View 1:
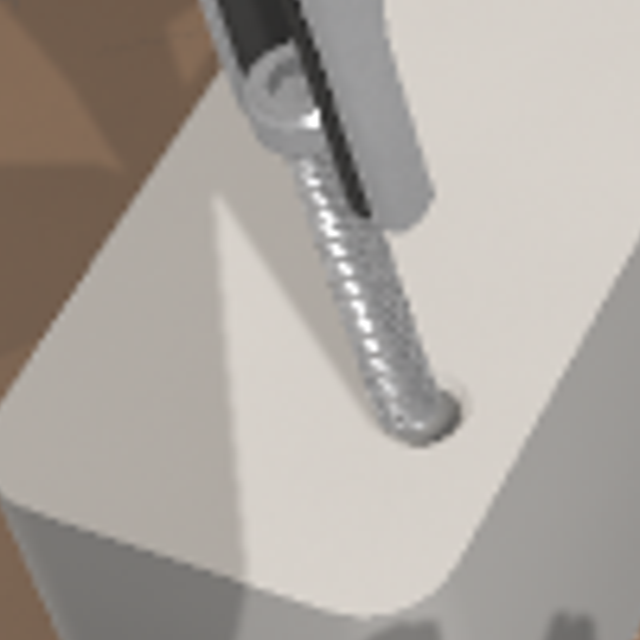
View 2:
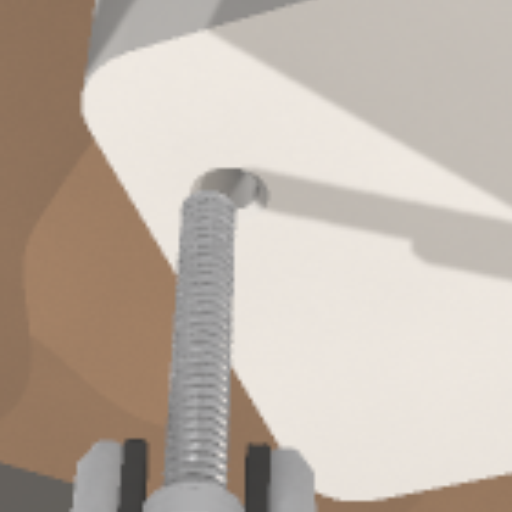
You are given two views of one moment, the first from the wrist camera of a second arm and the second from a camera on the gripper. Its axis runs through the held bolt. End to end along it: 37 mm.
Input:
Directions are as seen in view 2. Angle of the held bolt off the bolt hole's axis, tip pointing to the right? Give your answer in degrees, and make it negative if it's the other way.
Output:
-0.3
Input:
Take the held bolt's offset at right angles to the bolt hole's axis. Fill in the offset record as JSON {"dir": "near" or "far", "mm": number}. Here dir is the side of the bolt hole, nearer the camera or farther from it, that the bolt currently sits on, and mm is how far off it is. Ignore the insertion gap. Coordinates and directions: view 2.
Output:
{"dir": "near", "mm": 2}
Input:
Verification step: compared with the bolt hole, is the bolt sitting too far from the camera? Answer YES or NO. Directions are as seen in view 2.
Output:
NO
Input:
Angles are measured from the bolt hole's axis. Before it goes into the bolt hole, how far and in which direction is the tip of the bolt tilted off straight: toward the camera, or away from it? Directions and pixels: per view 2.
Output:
2.3° away from the camera
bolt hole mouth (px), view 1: [423, 408]
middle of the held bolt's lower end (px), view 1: [408, 407]
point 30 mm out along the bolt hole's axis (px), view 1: [354, 147]
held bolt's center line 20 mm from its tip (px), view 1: [351, 240]
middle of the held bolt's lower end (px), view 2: [208, 208]
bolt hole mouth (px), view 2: [229, 196]
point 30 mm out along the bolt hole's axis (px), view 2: [216, 460]
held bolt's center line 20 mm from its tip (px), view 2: [200, 376]
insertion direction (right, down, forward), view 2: [0.05, -0.71, 0.70]
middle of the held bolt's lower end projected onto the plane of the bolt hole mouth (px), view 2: [210, 177]
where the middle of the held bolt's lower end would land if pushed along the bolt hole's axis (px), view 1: [416, 438]
